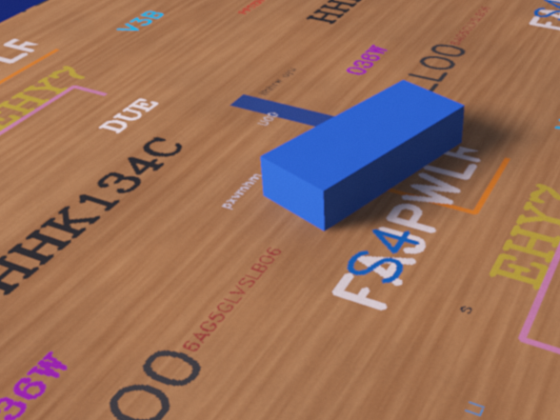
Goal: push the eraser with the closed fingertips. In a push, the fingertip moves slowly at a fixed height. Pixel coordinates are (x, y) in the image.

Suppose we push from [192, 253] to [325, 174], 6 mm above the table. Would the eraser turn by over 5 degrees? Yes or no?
No

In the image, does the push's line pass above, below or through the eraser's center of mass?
Through it

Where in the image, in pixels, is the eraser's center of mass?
[367, 148]
